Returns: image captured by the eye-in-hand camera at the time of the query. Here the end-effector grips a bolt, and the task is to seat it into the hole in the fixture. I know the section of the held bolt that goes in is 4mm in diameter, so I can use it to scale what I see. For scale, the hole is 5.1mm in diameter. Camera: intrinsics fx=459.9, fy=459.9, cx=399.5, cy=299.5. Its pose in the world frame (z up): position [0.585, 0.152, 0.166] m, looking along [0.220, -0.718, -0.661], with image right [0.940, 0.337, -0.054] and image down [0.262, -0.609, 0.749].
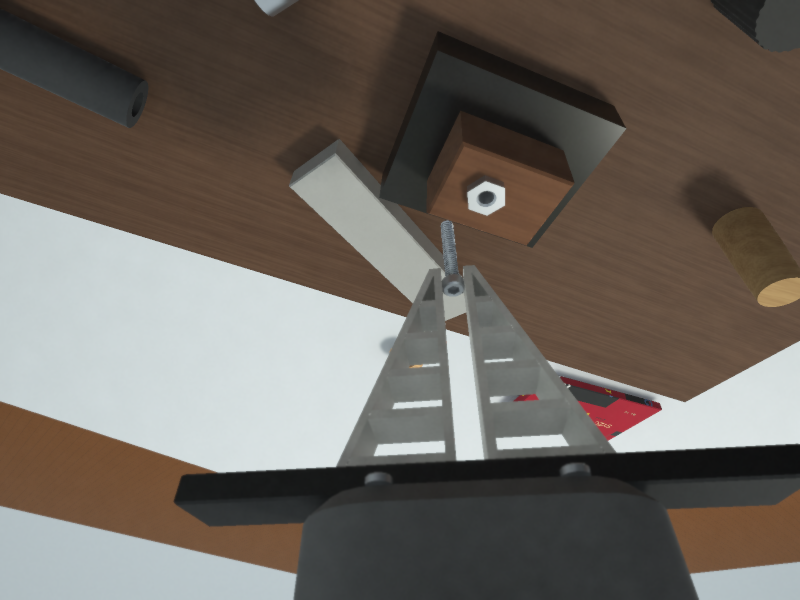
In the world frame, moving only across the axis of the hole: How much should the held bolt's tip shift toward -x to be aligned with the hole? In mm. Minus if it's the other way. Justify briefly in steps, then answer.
Move to the right ≈ 13.1 mm, along [0.87, 0.48, 0.00]
Move further from the camera ≈ -0.4 mm, along [0.48, -0.87, 0.00]
x: 13.1 × 0.87 + -0.4 × 0.48 = 11.2 mm
=> -11.2

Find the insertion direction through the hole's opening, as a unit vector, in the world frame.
[0.00, 0.00, -1.00]

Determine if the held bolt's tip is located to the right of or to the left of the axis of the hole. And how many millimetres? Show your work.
Tip at (446, 224), hole at (486, 198)
Gap along the axis ≈ 10.9 mm
Pushed straight in, it lands at (446, 203)
Its miss has a component of 40.2 px to the left
Scale that way ≈ 3.07 px/mm
Offset = 40.2 / 3.07 = 13.1 mm
=> Left, 13.1 mm

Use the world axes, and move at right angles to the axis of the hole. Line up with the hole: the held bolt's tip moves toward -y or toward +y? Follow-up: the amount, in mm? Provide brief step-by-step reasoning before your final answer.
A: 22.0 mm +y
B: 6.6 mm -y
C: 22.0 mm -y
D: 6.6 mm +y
Move to the right ≈ 13.1 mm, along [0.87, 0.48, 0.00]
Move further from the camera ≈ -0.4 mm, along [0.48, -0.87, 0.00]
y: 13.1 × 0.48 + -0.4 × -0.87 = 6.6 mm
=> D

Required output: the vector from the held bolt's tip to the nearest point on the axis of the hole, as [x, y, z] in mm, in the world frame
[11.3, 6.7, 0.0]

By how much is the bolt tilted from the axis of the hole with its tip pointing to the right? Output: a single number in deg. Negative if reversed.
-3

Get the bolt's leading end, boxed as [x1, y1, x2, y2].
[440, 220, 452, 229]

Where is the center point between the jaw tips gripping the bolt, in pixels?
(452, 279)

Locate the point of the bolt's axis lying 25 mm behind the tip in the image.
(452, 282)

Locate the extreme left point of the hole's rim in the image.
(478, 199)

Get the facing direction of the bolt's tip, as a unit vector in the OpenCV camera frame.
[0.00, -0.75, 0.66]

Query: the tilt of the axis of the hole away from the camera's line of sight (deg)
37°

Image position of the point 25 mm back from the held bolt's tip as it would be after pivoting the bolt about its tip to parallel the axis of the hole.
(447, 281)
